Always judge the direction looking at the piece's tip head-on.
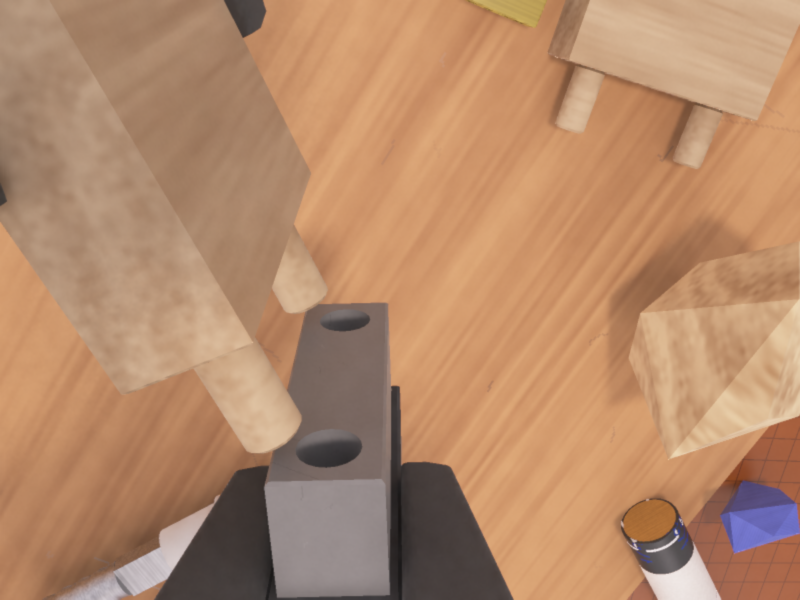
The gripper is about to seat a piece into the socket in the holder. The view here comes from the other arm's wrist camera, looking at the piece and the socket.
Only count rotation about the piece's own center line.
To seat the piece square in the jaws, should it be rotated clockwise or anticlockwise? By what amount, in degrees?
anticlockwise, 15°
